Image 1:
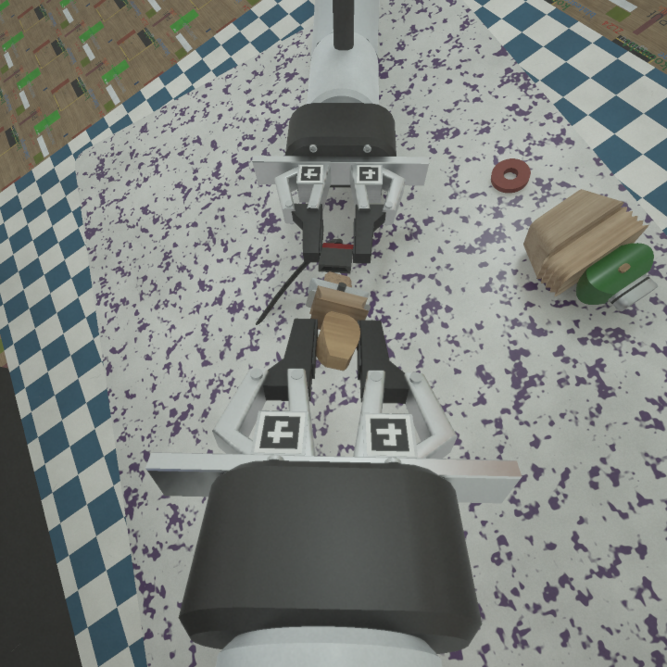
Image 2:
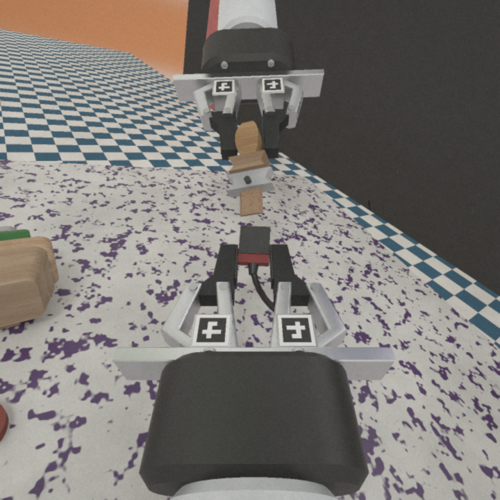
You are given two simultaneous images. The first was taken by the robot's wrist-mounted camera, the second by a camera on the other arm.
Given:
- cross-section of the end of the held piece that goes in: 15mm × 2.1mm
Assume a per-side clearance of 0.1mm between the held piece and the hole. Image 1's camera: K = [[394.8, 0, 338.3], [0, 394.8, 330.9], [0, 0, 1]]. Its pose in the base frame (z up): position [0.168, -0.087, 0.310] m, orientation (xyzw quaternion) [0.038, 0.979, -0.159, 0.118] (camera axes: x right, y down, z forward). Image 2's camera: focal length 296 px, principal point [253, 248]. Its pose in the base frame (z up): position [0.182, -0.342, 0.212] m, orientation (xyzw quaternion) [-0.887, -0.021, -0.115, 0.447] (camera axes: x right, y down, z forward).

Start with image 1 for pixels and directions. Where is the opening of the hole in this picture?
[334, 269]

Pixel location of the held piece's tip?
[338, 275]

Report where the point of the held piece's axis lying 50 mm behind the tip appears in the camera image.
[337, 333]

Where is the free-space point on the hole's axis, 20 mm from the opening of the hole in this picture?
[330, 290]

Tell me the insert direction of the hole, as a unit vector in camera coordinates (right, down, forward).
[0.09, -0.67, 0.74]

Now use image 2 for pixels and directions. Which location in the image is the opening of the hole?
[255, 228]

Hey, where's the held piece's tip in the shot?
[251, 214]

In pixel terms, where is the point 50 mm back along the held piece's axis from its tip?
[249, 147]

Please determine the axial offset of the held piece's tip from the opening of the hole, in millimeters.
8.5 mm

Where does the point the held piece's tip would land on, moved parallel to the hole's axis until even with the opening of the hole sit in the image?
[250, 226]

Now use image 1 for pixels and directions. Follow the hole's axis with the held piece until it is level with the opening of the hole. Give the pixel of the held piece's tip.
[340, 267]

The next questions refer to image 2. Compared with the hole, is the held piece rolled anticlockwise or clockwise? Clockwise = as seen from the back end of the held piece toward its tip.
clockwise

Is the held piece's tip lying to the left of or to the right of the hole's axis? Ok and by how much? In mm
left, 3.3 mm

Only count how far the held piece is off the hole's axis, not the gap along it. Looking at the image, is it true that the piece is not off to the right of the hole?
Yes

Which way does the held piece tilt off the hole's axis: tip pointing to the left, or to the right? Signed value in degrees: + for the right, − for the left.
5

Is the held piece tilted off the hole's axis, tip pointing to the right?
yes

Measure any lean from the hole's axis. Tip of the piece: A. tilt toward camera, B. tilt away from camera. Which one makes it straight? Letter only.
A

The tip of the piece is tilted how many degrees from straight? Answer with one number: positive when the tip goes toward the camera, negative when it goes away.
-4°

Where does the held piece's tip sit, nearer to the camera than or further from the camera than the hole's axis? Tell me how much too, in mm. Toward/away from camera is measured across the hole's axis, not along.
nearer, 1.3 mm

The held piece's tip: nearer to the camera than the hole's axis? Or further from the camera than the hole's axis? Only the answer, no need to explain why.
nearer

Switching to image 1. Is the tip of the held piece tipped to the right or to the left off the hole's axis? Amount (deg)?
left, 4°
